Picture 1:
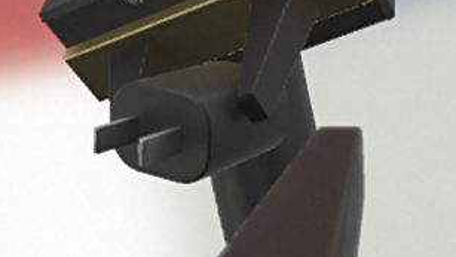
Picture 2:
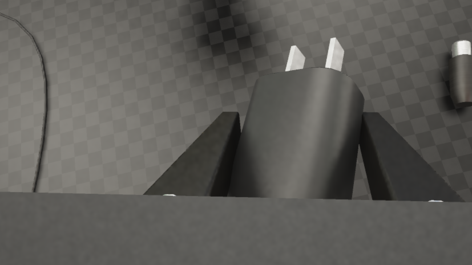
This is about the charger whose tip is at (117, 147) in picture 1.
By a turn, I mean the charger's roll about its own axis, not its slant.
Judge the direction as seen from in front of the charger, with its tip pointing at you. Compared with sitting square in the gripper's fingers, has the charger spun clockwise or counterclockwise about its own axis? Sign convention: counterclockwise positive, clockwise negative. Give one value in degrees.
-28

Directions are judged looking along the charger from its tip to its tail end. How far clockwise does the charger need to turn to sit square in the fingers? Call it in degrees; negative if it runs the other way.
-28
